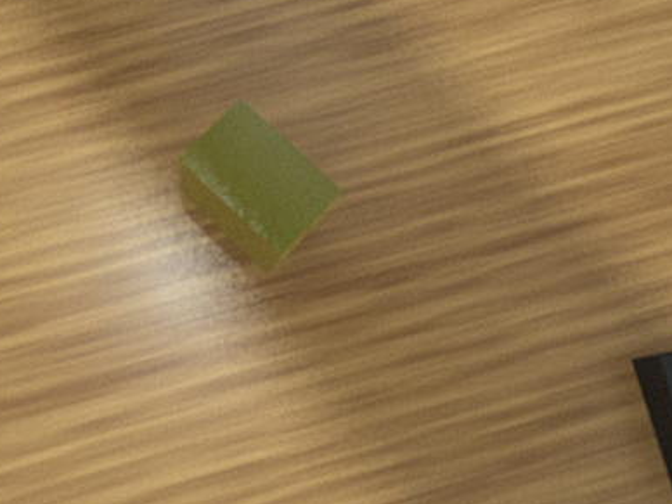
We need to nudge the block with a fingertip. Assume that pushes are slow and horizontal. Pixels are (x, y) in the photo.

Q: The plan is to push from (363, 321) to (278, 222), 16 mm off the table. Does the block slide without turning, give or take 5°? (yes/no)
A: yes
